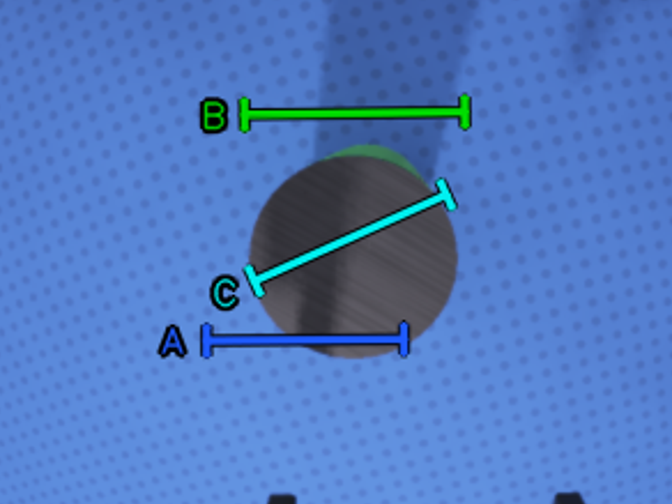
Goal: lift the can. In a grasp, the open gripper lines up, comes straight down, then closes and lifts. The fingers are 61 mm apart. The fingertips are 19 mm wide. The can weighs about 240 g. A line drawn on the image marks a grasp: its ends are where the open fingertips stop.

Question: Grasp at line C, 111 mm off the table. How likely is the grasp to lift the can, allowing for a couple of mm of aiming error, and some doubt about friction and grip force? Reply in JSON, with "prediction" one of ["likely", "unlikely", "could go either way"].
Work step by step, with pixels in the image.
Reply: Open fingertips: [254, 281] and [446, 194]
Way in: clear.
The fingers overlap it by 23 mm from their tips.
Width at the pads: 52 mm
Once gripped, the pads press on it head-on.
Weight: about 240 g
Center of mass: [361, 222], 3 mm horizontally from the middle of where it's gripped
The pads can hold that.
Answer: {"prediction": "likely"}
